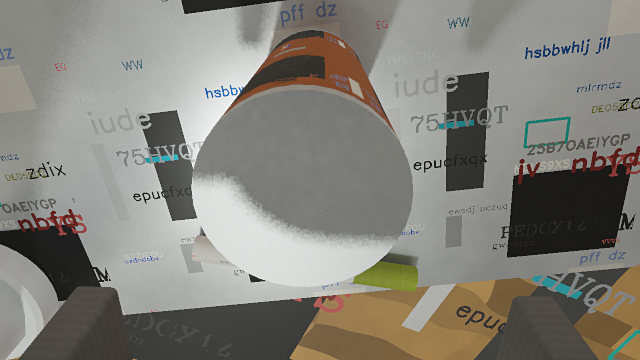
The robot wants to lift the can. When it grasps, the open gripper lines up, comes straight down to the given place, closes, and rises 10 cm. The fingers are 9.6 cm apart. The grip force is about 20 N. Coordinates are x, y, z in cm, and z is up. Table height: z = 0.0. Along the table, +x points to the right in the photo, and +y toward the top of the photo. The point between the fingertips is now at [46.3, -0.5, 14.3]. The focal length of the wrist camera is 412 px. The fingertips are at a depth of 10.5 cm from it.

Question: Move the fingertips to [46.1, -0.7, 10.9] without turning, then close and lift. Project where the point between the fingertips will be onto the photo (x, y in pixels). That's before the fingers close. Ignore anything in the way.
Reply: [311, 257]

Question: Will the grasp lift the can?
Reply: No.

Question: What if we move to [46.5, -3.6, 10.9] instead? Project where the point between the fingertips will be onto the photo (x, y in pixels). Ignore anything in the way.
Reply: [323, 322]
